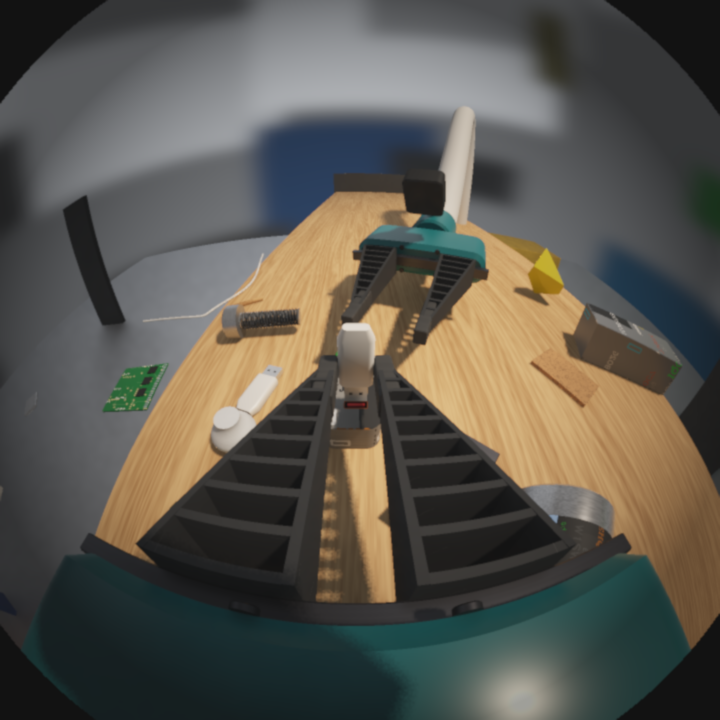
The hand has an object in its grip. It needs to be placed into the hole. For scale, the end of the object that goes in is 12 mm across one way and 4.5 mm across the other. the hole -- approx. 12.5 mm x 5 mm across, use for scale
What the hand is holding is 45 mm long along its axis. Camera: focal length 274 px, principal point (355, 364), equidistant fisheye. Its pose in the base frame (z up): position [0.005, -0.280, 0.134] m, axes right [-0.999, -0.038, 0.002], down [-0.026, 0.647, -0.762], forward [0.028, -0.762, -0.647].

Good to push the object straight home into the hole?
Yes. It's lined up and straight, so guide it straight in.
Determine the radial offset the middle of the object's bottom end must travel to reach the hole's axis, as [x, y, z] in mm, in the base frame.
[-0.1, -0.2, 0.0]
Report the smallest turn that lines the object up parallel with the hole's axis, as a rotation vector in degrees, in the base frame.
[0, 0, 0]
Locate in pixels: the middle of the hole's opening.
(355, 404)
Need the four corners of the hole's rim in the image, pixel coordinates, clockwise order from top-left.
(344, 401), (367, 401), (367, 408), (344, 408)
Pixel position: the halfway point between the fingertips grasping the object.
(355, 365)
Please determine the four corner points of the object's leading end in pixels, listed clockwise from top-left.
(344, 395), (366, 395), (366, 401), (344, 401)
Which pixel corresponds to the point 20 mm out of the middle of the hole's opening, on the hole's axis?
(355, 378)
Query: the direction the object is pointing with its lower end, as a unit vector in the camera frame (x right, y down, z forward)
[-0.01, 0.76, 0.65]
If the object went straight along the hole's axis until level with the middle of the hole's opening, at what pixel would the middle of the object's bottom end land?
(355, 405)
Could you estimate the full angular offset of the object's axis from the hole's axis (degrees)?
0.2°
